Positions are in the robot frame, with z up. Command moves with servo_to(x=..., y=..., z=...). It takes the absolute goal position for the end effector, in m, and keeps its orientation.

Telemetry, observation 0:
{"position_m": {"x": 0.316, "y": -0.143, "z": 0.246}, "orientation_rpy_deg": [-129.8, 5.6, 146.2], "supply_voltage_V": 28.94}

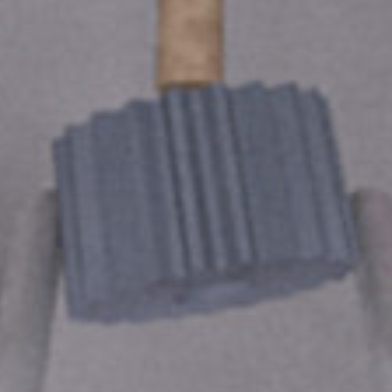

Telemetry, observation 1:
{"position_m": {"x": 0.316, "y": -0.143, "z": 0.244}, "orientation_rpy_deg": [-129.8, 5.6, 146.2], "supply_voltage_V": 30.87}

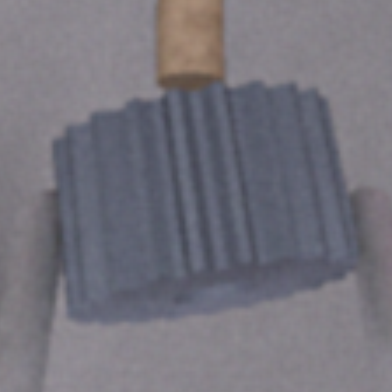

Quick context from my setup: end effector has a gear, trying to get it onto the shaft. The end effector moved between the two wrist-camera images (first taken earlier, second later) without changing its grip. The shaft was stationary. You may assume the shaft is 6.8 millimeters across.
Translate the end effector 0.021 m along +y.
servo_to(x=0.316, y=-0.122, z=0.244)
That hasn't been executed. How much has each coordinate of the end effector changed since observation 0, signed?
{"x": 0.000, "y": 0.000, "z": -0.002}
